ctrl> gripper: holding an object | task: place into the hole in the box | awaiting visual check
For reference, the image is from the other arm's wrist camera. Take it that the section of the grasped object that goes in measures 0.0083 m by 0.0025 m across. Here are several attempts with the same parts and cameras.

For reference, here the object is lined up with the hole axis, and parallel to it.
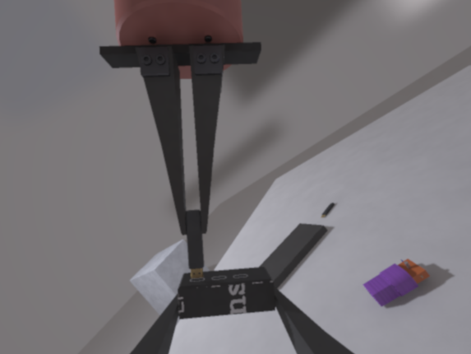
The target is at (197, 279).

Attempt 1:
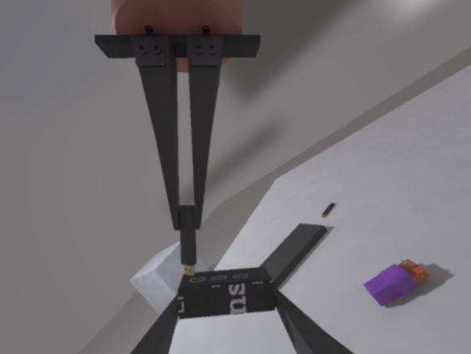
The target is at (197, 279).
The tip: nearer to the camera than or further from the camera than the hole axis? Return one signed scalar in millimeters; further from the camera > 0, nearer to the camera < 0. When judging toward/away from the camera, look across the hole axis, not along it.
-2.5
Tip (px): (189, 274)

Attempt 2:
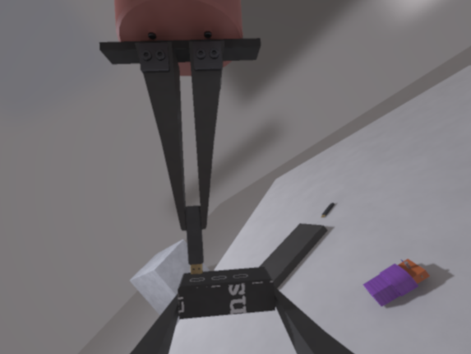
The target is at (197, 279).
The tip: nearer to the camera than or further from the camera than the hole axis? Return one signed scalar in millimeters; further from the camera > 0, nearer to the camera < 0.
+0.2
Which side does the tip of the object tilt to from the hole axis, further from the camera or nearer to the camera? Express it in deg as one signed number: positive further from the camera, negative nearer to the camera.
0
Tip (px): (196, 273)

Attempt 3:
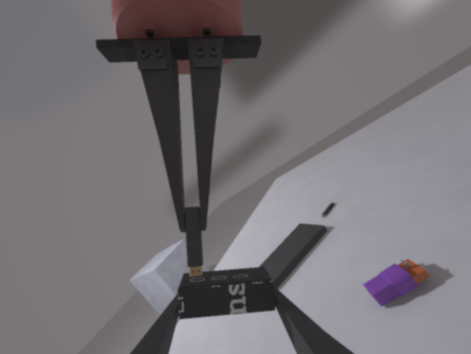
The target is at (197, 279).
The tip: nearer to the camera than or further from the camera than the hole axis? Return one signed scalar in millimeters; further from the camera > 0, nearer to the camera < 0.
-2.7
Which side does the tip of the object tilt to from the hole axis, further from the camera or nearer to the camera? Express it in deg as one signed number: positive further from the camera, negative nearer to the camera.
0
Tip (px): (196, 275)

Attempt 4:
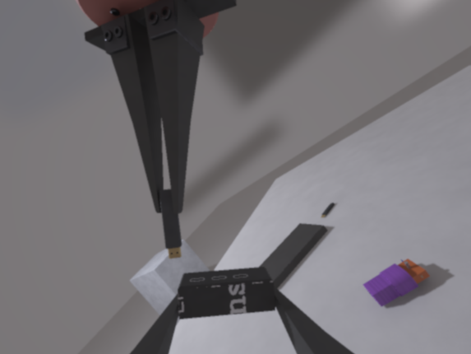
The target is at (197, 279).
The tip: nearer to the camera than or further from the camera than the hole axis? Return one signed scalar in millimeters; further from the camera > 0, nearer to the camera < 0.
-0.3
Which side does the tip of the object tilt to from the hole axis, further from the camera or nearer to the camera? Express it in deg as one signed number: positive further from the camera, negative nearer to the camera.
-2
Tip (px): (175, 257)

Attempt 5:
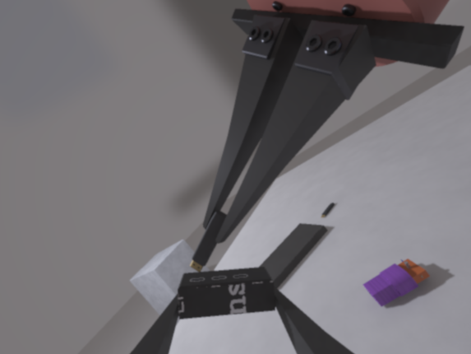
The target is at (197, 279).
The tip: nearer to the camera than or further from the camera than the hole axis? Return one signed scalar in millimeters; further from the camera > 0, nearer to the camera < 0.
+0.9
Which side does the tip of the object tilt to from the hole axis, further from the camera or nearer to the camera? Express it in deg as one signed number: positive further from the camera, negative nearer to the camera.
+25
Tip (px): (195, 268)

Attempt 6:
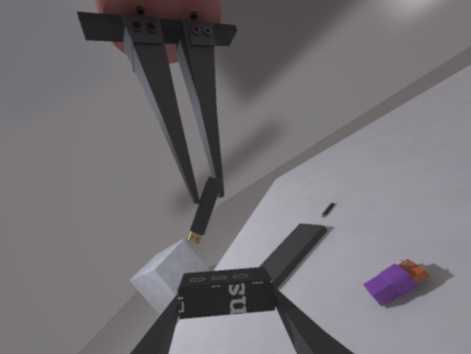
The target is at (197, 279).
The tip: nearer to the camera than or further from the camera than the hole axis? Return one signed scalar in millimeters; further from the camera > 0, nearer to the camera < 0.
+1.1
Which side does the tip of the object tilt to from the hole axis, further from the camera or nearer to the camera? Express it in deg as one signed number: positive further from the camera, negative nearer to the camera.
+9
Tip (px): (193, 241)

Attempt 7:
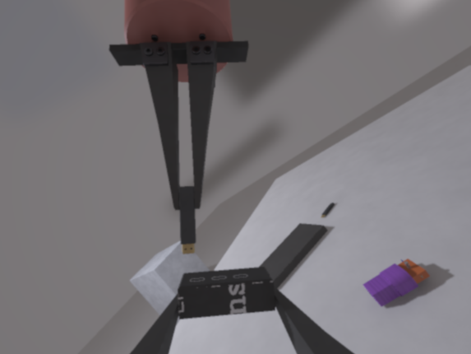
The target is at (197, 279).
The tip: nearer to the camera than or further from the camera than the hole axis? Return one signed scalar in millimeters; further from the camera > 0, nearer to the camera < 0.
+1.4
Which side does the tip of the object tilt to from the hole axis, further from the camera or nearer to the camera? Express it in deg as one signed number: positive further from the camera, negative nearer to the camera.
-1
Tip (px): (188, 253)
